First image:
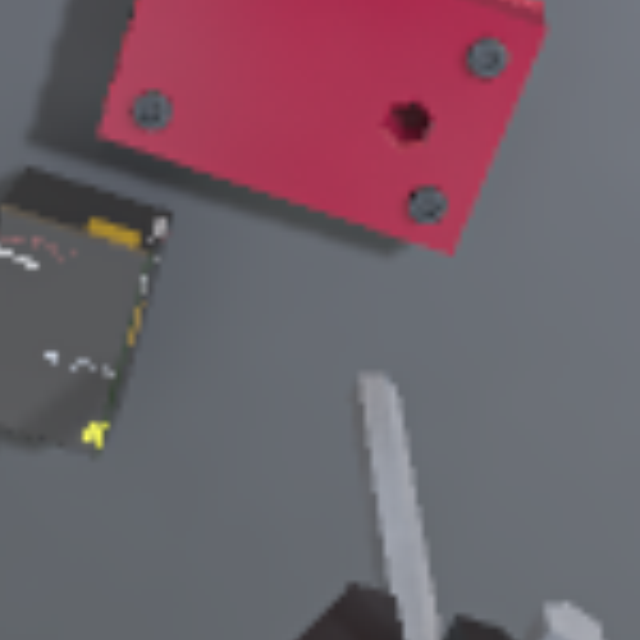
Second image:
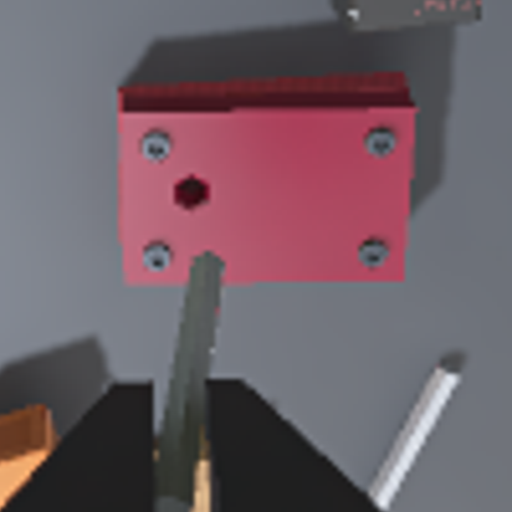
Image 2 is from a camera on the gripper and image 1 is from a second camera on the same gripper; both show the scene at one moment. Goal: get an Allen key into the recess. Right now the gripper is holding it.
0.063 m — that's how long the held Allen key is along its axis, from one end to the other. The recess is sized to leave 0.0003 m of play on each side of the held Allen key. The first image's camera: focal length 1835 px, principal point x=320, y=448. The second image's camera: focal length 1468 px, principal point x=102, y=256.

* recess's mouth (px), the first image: x=407, y=125
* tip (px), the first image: x=372, y=390
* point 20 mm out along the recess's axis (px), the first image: x=411, y=184
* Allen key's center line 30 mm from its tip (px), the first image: x=401, y=574
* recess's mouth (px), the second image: x=192, y=193
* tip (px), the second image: x=208, y=266
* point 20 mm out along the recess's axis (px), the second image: x=197, y=248
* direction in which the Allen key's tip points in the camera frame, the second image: [0.13, -0.40, 0.91]
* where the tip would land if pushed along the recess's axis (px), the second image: x=193, y=124
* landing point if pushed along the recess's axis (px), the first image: x=371, y=211
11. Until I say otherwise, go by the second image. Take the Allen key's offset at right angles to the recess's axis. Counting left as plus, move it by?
1.3 mm
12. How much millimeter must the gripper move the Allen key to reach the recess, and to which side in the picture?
1.3 mm to the left
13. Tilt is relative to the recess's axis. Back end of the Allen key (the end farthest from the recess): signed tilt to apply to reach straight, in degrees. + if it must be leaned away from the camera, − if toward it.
4.1°
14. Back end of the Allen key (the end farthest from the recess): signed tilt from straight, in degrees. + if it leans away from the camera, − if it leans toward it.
-4.1°
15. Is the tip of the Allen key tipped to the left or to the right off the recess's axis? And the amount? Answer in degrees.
right, 6.0°
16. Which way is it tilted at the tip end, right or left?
right
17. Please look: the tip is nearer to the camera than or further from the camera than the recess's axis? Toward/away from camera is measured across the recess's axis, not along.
nearer
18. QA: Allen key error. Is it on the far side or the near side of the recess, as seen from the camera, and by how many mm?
Near side, 11.9 mm
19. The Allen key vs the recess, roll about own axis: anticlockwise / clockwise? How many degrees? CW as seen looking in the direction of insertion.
Unclear from this view: probably between 31.0° clockwise and 8.0° anticlockwise. I'd look again from closer, or from another side.
